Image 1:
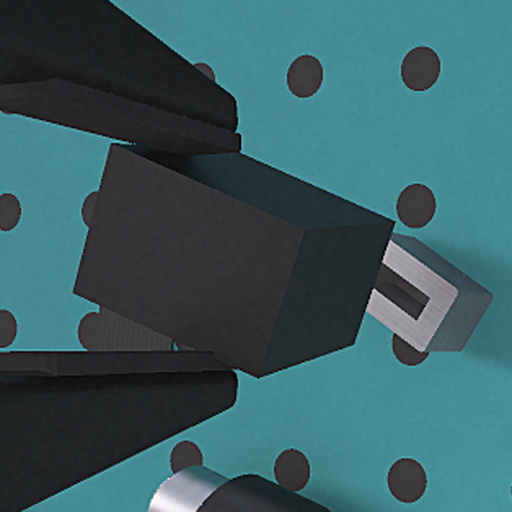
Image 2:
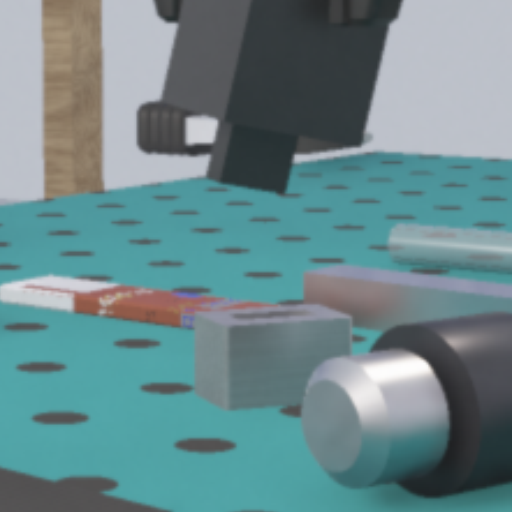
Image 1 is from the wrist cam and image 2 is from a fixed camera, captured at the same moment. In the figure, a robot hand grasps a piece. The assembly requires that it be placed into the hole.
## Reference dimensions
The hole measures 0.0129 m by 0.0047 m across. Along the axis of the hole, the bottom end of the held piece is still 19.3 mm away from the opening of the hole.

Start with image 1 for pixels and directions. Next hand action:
Swing the piece's rear end 9° up in the image and 9° away from the camera, pivoting on its leading end. Twist it 9° clockwise, as seen from its rear end. Shift the piece 5.8 mm down in the image and 0.5 mm away from the camera. Then push it straight in.
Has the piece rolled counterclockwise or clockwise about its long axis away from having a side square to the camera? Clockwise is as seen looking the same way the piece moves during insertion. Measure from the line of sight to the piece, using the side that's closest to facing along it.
Clockwise
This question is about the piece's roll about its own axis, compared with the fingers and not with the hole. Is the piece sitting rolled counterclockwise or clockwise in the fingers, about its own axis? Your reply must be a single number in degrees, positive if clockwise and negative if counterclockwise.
24
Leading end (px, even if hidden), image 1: (331, 244)
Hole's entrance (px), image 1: (396, 289)
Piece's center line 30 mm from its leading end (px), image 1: (202, 259)
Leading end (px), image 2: (245, 186)
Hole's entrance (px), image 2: (272, 314)
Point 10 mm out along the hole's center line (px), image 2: (271, 250)
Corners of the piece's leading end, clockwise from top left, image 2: (207, 178), (269, 189), (283, 194), (220, 183)
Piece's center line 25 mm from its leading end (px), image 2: (281, 30)
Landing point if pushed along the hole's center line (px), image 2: (246, 309)
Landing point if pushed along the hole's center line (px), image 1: (403, 256)
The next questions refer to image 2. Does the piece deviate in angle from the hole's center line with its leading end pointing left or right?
Left
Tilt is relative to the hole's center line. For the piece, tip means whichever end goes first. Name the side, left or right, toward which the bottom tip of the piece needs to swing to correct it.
right
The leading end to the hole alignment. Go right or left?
Right
